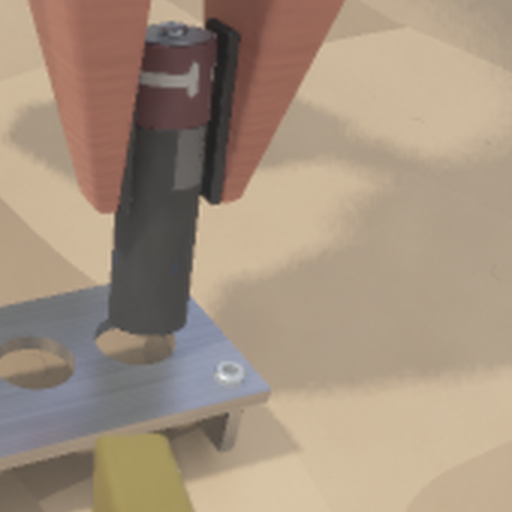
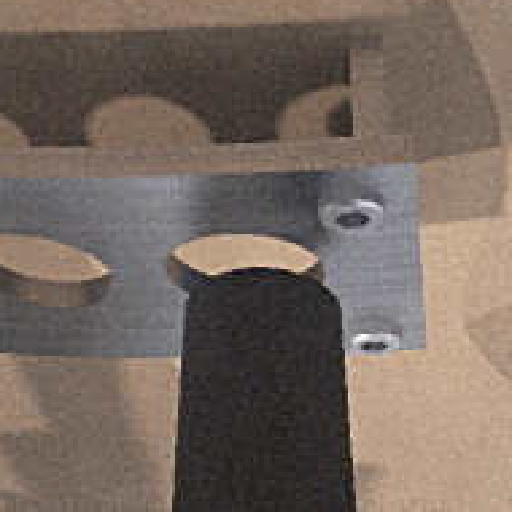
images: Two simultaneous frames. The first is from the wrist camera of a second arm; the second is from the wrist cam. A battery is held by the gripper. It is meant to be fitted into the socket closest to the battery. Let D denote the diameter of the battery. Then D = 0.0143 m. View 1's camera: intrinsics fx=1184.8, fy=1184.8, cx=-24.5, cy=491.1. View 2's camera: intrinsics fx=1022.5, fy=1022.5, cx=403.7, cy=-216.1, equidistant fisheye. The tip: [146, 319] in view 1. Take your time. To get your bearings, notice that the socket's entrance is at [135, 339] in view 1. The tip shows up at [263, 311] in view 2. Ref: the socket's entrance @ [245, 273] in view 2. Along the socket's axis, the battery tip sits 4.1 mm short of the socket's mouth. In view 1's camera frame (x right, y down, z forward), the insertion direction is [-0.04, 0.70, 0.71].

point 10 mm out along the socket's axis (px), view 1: [142, 294]
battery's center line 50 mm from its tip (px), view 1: [172, 33]
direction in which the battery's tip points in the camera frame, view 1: [0.00, 0.82, 0.57]
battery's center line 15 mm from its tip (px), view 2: [263, 450]
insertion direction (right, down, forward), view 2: [-0.07, -0.57, 0.82]
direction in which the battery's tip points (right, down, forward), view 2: [-0.10, -0.40, 0.91]
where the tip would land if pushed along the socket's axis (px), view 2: [263, 273]
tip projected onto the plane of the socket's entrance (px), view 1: [143, 337]

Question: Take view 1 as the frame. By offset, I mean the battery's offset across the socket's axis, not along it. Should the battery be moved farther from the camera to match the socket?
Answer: No

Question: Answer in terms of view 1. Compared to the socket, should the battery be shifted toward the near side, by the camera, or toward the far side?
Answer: Toward the near side, 1 mm.

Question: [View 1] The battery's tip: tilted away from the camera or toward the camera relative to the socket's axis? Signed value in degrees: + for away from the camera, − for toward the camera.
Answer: -10

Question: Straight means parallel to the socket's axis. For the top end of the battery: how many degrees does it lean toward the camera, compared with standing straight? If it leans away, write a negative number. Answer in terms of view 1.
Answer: -10°

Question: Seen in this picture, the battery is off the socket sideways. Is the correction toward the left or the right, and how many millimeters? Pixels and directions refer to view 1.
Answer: Toward the left, 2 mm

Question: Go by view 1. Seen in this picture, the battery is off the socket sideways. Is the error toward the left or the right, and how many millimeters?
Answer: Toward the right, 2 mm
